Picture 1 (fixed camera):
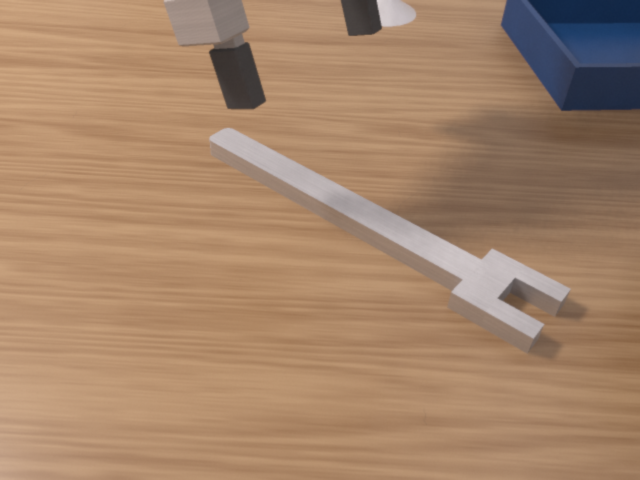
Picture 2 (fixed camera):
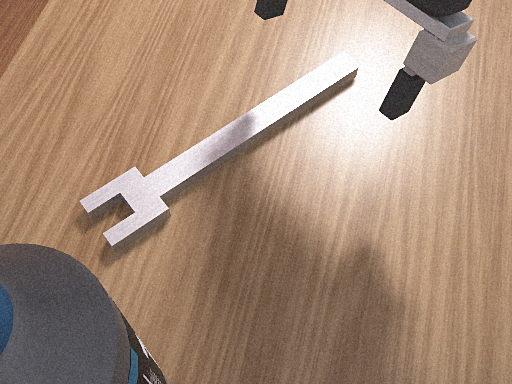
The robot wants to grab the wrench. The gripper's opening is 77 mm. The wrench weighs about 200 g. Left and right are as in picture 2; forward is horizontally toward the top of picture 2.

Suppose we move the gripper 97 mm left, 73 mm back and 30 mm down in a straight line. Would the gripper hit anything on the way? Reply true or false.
false
